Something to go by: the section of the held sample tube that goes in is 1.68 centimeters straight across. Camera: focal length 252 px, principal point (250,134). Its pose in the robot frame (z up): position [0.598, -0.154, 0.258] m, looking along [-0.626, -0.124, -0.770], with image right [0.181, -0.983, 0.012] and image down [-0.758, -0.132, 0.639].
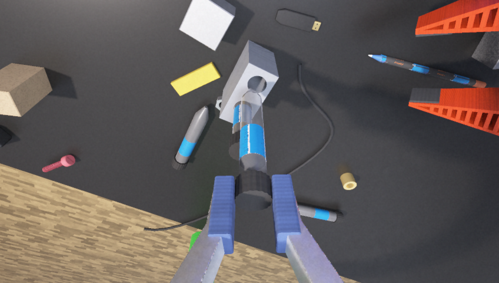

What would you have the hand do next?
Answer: Swing the held sample tube's tail end 4° to the near side, pivoting on its leading end. Move the held sample tube 5.2 mm right and 1.8 mm to the far side. Then slide it straight in.

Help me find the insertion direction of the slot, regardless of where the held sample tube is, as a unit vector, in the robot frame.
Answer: [0.00, 0.00, -1.00]

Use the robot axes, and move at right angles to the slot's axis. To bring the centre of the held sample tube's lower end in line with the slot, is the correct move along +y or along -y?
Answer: -y

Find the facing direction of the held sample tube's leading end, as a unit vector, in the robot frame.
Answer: [0.06, 0.01, -1.00]

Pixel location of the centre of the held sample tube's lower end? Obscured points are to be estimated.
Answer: (251,89)

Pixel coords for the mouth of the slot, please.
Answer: (257,84)

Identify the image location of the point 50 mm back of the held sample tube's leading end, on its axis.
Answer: (252,129)

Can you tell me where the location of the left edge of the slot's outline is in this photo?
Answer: (247,85)

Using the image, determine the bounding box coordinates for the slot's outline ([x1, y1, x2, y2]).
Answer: [247, 75, 266, 93]

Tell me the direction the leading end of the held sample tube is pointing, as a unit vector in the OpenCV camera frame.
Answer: [-0.01, -0.69, 0.73]

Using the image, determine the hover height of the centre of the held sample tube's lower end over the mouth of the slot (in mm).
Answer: 11.9 mm

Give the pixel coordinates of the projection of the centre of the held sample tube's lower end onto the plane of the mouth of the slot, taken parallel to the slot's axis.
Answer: (251,83)

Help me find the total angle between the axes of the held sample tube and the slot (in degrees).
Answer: 4°

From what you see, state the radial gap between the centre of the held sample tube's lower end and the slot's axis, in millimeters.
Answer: 5.5 mm
